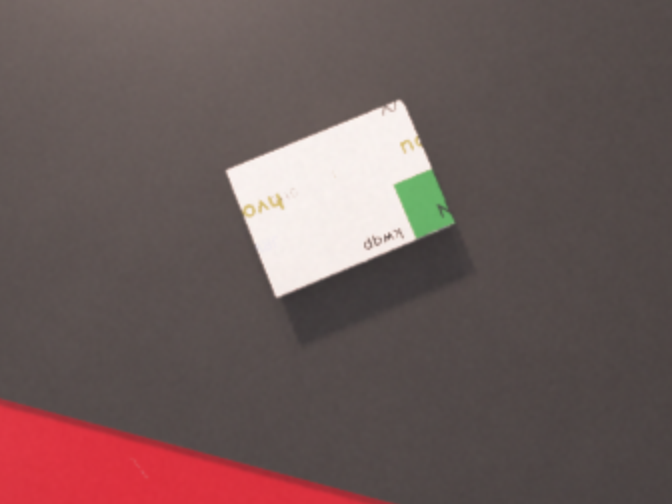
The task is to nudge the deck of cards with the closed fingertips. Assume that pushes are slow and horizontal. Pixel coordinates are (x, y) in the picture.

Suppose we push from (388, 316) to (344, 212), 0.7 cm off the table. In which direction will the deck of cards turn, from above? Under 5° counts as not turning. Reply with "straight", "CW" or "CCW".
straight
